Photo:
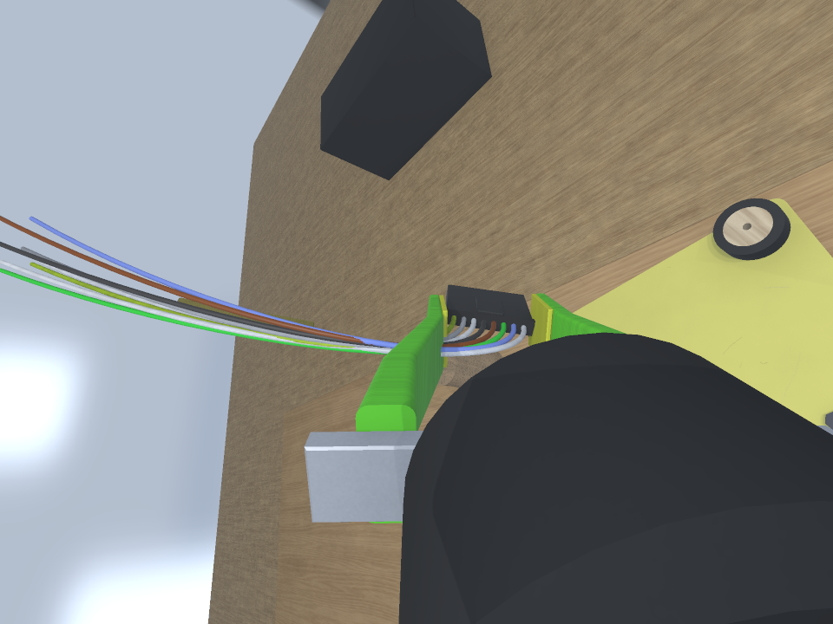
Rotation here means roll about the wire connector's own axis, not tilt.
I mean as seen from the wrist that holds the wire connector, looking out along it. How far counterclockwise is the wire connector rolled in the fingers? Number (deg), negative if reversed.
-7
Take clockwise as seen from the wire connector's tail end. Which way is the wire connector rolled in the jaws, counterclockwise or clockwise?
Clockwise
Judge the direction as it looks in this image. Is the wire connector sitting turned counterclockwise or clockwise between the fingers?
Clockwise
